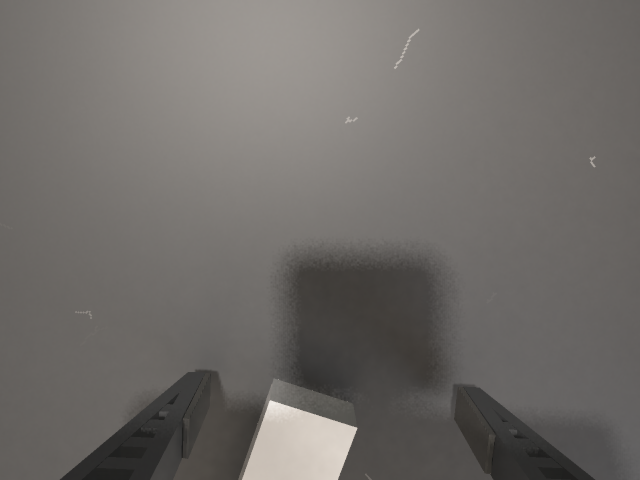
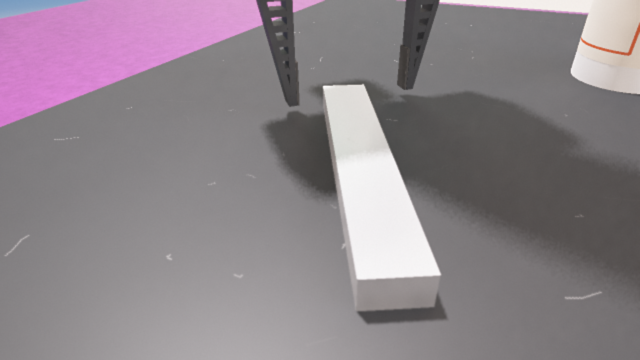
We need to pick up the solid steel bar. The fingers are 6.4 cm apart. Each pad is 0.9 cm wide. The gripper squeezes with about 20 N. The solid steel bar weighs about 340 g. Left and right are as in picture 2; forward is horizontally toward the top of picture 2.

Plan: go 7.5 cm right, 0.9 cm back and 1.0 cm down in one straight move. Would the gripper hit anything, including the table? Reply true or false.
true
